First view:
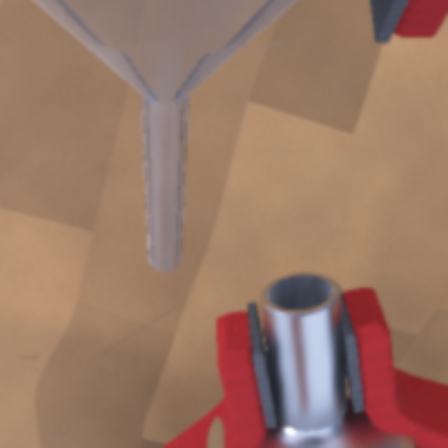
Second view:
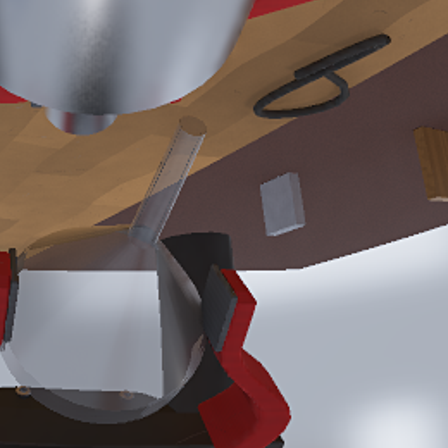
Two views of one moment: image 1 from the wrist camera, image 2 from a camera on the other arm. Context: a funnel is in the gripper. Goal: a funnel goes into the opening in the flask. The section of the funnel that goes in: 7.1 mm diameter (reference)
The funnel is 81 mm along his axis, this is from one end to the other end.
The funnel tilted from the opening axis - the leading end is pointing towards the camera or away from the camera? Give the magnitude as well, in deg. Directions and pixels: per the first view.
away, 19°

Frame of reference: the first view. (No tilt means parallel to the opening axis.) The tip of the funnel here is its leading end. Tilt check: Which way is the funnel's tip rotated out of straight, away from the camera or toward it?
The tip is rotated 19° away from the camera.

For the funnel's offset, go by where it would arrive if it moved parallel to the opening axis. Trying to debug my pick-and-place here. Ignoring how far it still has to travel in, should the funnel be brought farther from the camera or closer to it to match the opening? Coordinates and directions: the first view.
Closer

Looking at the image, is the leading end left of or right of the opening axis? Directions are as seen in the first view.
left

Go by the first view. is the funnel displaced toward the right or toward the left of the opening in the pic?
toward the left

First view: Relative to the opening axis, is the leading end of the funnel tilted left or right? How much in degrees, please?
left, 8°
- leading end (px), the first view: x=164, y=259
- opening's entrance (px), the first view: x=300, y=292
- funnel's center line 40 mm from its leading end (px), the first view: x=165, y=66
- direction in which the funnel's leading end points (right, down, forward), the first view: [0.00, 0.77, 0.63]
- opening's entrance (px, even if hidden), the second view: x=81, y=100
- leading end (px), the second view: x=193, y=125
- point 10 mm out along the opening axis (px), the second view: x=78, y=126
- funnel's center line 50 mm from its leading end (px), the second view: x=126, y=269
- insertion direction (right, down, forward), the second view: [0.06, -0.43, -0.90]
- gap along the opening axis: 9.6 mm
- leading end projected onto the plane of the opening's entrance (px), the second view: x=204, y=101
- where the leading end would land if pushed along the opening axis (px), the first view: x=173, y=306

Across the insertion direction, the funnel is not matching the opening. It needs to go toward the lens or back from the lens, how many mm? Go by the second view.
Toward the lens, 6.9 mm.

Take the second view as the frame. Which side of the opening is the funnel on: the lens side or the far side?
the far side
